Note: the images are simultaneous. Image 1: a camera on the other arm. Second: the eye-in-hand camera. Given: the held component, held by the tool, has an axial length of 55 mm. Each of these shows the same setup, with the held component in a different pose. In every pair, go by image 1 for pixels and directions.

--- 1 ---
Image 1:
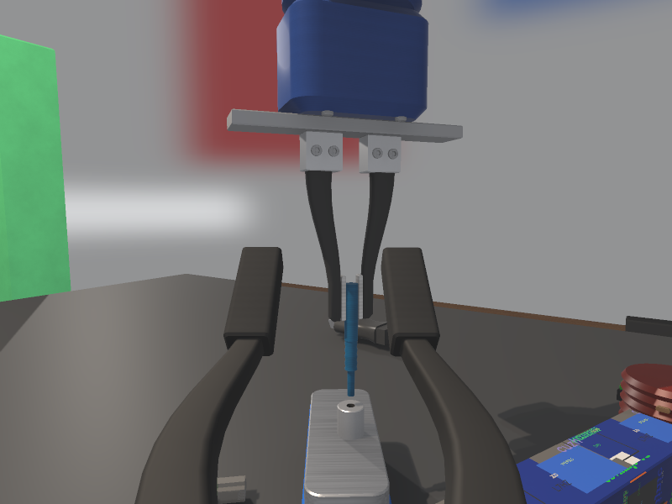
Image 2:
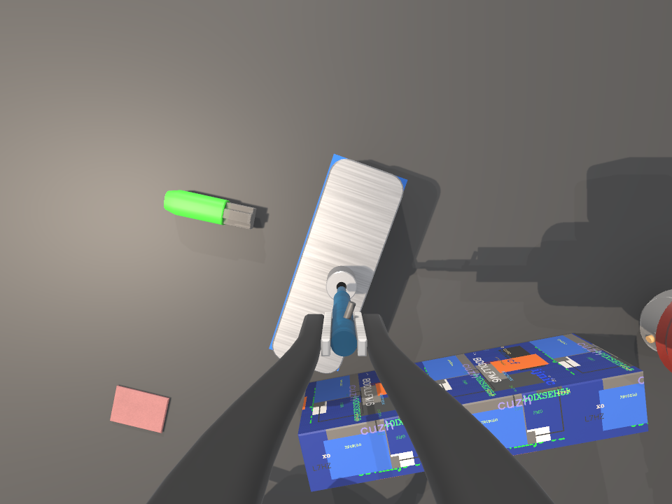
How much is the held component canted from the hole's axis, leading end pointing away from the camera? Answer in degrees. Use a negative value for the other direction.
0
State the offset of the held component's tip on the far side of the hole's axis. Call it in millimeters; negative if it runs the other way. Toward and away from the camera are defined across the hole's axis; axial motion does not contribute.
0
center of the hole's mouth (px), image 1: (350, 405)
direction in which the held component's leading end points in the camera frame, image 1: [0.00, 0.99, 0.10]

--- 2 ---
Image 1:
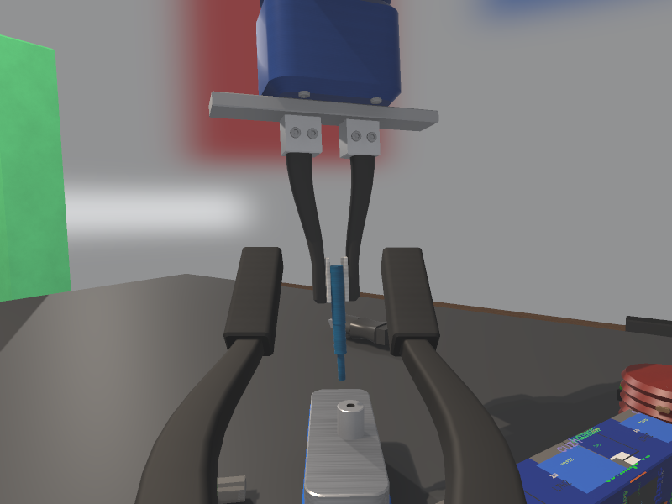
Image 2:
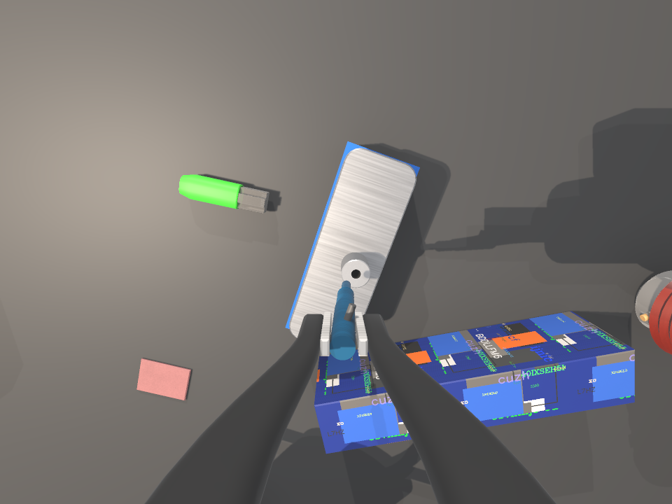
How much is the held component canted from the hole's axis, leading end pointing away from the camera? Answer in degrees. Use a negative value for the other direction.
-1
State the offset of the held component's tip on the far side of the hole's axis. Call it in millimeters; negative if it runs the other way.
-2
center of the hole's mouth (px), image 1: (350, 405)
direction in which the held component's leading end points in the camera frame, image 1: [0.05, 1.00, 0.08]

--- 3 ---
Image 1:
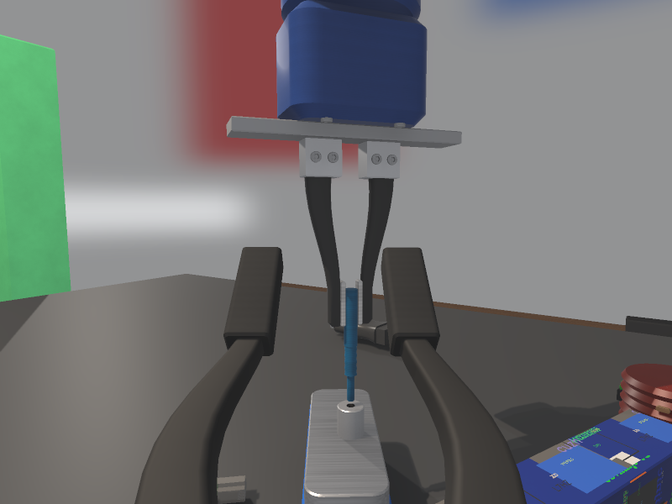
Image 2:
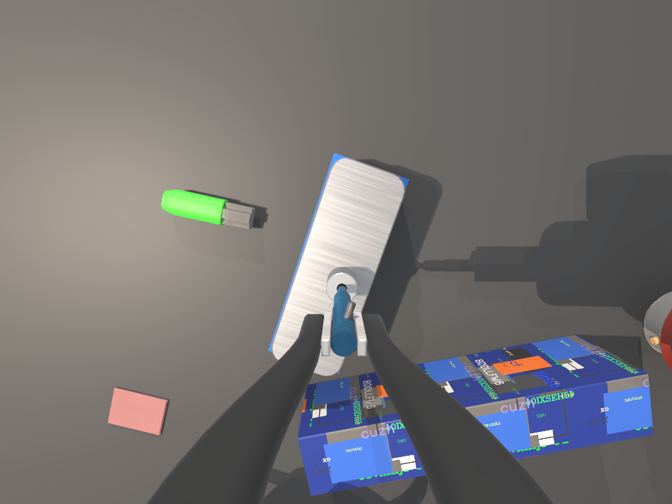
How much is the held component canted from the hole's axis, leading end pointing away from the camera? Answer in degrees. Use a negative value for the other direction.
0
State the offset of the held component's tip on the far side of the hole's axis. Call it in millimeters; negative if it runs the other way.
0
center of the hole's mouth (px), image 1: (350, 405)
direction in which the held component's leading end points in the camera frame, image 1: [0.00, 0.99, 0.10]

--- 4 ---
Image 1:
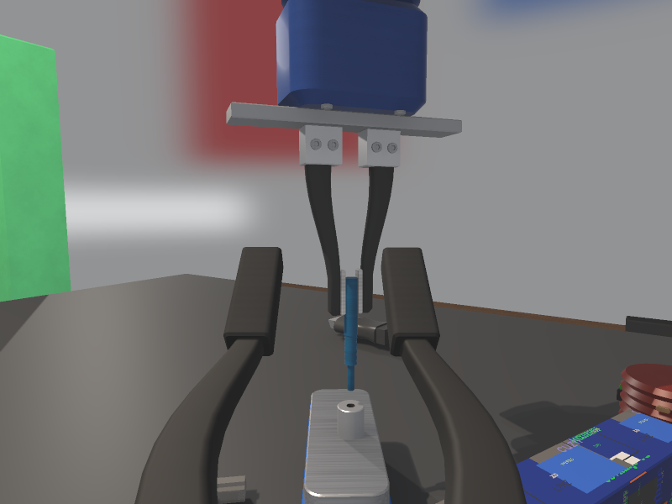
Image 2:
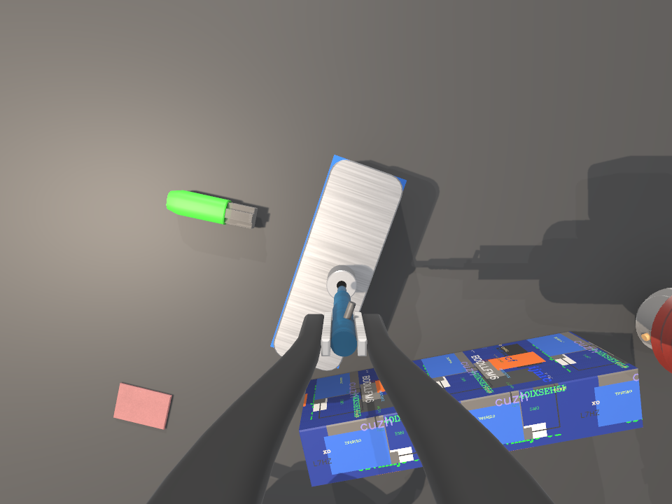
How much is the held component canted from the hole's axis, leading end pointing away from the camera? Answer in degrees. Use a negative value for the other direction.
0
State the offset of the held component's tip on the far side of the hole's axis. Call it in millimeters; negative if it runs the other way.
0
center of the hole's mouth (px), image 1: (350, 405)
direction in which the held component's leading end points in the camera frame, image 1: [0.00, 0.99, 0.10]

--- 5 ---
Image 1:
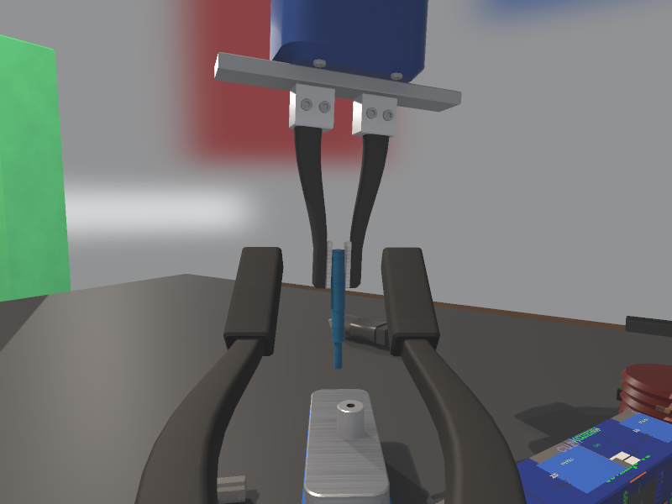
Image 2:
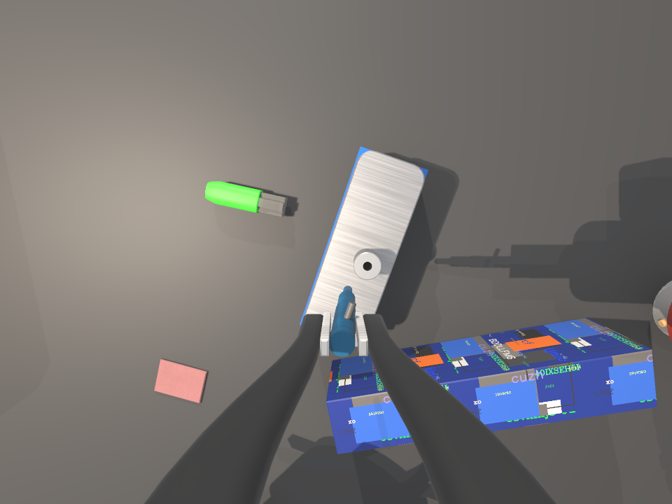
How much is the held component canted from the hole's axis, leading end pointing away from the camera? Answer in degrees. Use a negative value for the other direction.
0
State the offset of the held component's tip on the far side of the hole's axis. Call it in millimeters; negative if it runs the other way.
-9
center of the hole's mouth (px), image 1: (350, 405)
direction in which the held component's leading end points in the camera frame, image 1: [0.01, 0.99, 0.11]

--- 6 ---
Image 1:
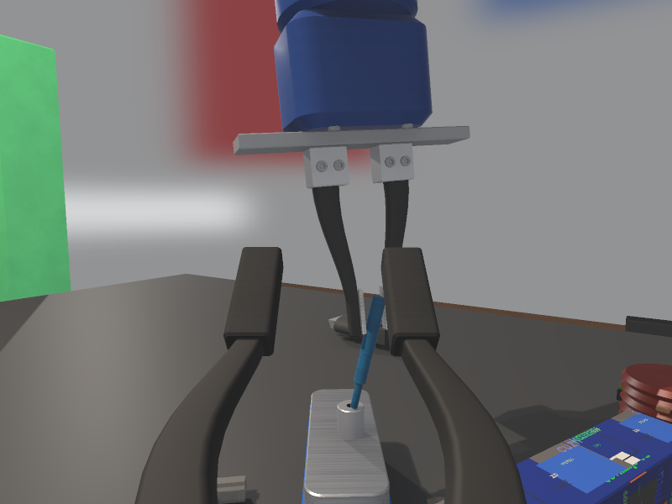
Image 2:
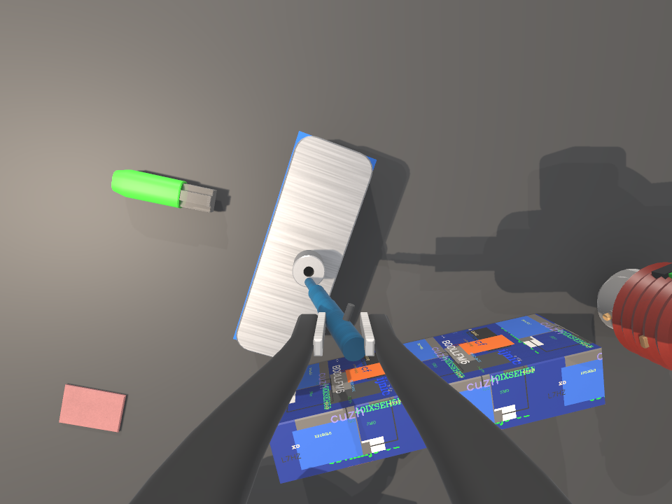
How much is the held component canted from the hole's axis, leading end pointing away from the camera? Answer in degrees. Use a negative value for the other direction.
-1
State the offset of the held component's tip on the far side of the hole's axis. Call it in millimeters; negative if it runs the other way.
-4
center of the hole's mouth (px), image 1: (350, 405)
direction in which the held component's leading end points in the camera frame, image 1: [-0.22, 0.97, 0.10]
